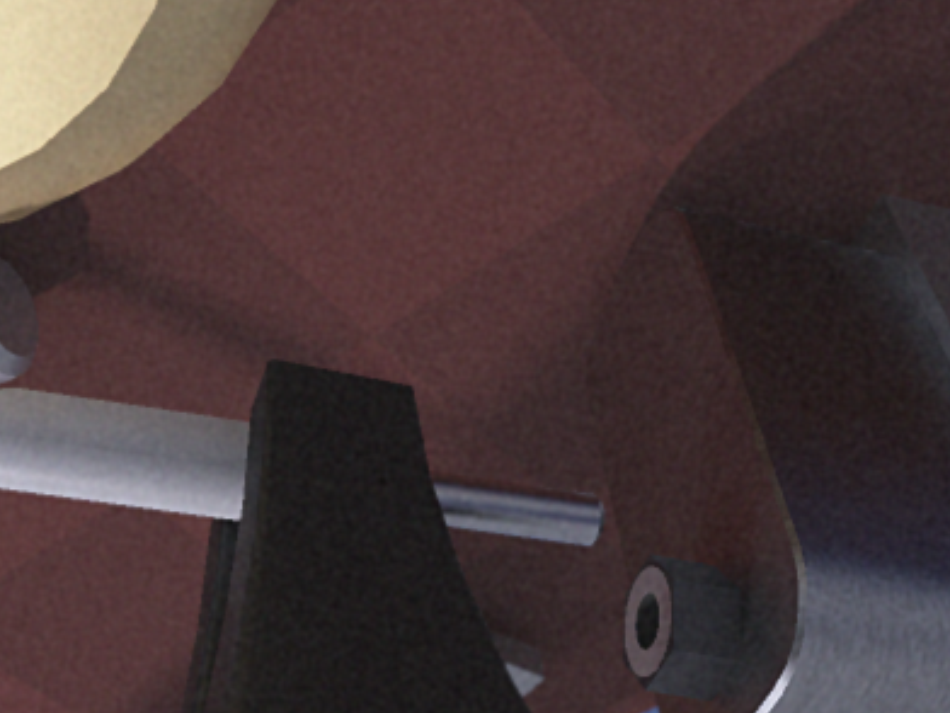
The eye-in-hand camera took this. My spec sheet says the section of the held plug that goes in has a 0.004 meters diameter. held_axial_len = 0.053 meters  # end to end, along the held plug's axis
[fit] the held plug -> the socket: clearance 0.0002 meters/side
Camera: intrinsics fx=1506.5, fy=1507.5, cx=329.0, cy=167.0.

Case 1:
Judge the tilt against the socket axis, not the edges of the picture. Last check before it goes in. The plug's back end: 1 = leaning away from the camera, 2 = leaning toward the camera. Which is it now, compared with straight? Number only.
1
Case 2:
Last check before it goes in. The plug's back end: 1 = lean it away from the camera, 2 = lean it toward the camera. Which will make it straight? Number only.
2
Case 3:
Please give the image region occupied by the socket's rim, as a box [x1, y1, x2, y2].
[636, 592, 660, 649]
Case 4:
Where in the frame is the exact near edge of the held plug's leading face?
[604, 521]
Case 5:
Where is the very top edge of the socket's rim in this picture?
[651, 592]
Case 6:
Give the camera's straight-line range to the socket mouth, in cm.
12.9 cm
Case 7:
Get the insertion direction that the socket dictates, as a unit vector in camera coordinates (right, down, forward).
[0.96, 0.21, 0.18]
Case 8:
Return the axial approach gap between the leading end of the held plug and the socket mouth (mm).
6.6 mm
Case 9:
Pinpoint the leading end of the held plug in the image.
[598, 520]
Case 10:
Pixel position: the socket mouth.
[647, 621]
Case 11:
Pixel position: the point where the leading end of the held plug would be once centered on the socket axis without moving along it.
[571, 608]
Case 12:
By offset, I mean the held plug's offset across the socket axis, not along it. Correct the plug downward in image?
Yes
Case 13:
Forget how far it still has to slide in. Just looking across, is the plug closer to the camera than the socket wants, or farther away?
closer
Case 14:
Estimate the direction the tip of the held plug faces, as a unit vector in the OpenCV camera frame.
[0.97, 0.17, 0.16]
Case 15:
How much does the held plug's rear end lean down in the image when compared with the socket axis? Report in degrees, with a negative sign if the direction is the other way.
+1.9
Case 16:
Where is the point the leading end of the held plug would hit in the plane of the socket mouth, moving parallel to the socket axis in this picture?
[675, 534]
